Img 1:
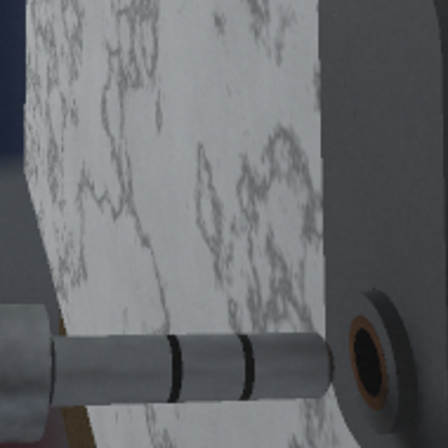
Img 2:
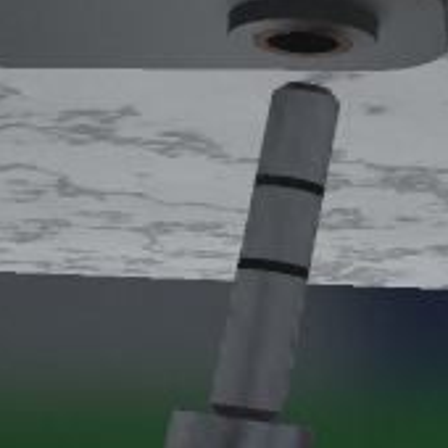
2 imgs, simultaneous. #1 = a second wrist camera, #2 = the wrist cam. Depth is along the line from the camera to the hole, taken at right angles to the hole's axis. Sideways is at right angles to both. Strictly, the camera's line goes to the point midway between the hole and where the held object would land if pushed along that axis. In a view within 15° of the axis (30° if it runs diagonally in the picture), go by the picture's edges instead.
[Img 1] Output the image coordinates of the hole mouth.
(367, 362)

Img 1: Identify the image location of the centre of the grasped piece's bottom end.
(325, 364)

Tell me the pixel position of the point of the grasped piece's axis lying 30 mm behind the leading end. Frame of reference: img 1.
(39, 371)

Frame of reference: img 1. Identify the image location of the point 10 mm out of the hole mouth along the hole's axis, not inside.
(277, 378)

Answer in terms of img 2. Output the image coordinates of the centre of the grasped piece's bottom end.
(308, 88)

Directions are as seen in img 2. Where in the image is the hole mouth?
(303, 42)

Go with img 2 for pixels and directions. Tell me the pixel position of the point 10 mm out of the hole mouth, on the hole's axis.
(297, 147)

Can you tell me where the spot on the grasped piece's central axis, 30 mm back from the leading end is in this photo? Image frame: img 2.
(244, 418)

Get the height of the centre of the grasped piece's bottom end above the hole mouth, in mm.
3.9 mm

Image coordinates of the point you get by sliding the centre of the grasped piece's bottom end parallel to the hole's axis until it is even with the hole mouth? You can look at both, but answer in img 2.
(310, 48)

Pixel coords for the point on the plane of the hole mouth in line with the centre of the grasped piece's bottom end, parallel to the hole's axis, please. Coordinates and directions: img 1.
(360, 358)

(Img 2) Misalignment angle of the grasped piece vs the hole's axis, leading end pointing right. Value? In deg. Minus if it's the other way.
8

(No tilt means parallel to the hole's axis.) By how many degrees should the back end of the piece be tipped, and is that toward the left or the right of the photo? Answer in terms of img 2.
8°, toward the right.

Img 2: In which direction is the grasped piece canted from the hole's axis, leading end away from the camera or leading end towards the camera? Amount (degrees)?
Towards, 2°

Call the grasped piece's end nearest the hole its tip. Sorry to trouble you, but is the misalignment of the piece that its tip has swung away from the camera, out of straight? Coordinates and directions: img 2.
No

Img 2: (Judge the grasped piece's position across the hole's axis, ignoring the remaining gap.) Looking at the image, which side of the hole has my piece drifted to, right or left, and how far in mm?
Right, 0.7 mm

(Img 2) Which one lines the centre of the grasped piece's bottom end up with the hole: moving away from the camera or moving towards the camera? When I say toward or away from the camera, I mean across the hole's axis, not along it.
Towards

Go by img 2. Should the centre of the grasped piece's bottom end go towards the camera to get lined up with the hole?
Yes
